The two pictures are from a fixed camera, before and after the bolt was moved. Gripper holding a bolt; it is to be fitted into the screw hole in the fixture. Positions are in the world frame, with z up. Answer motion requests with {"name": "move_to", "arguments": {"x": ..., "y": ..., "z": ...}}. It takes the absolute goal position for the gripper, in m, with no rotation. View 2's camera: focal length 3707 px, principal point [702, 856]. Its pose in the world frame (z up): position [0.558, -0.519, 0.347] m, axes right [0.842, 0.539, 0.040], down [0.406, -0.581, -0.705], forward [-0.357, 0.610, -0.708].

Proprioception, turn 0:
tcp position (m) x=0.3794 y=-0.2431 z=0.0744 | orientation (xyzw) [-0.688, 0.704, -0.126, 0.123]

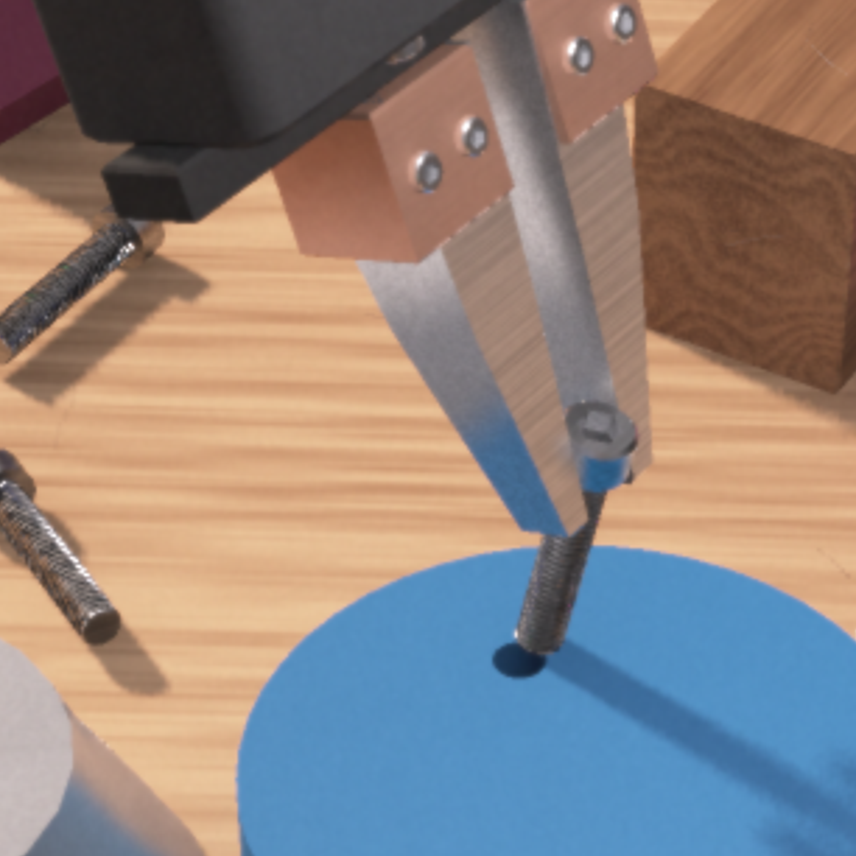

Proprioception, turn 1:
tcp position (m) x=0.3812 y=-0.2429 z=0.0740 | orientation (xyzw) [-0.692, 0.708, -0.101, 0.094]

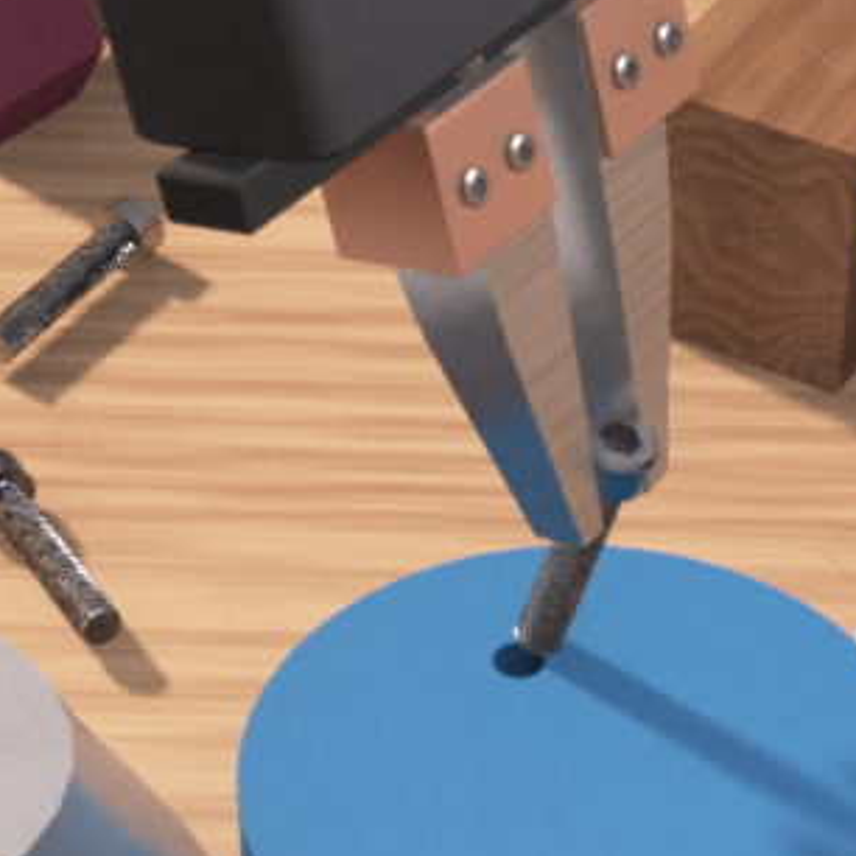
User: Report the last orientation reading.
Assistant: [-0.692, 0.708, -0.101, 0.094]
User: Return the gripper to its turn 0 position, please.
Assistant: {"name": "move_to", "arguments": {"x": 0.3794, "y": -0.2431, "z": 0.0744}}
